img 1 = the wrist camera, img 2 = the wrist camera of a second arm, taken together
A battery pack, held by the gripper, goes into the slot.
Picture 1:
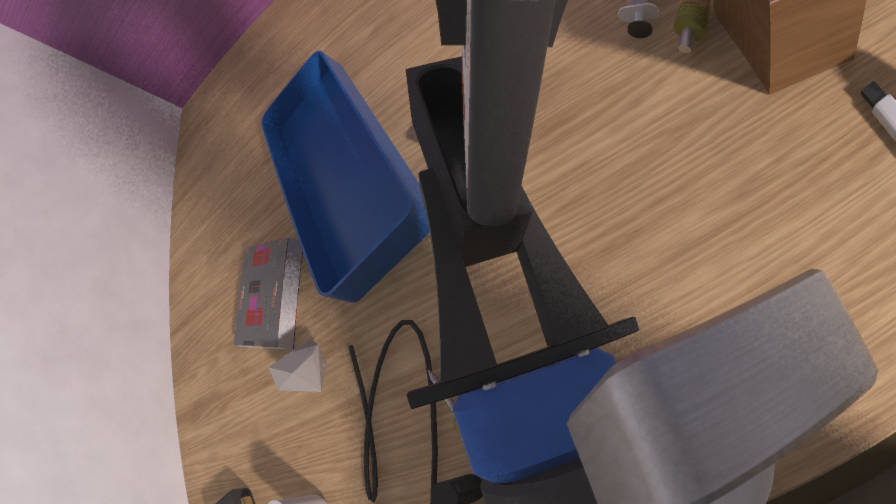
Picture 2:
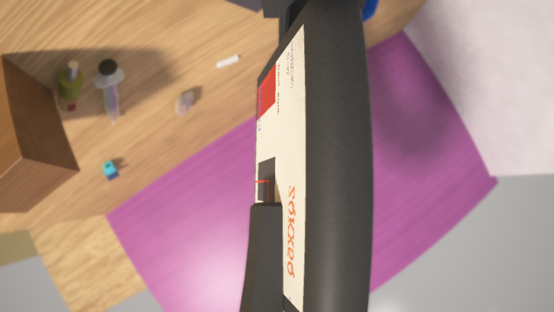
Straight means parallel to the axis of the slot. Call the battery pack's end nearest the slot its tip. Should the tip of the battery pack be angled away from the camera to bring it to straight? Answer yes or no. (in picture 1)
yes

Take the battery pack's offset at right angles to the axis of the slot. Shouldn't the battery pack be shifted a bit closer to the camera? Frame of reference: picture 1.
No

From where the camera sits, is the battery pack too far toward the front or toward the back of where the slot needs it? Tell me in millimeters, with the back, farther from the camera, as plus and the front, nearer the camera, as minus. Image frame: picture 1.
-5.8 mm

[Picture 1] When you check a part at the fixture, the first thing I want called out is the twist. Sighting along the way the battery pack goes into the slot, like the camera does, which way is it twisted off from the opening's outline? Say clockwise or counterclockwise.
clockwise

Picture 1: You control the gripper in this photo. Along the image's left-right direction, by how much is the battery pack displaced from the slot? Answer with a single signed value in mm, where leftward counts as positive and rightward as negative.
-8.4 mm

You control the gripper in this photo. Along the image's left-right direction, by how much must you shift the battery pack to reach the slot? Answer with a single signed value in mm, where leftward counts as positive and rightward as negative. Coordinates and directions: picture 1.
+8.4 mm

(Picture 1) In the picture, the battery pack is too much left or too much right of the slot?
Too much right
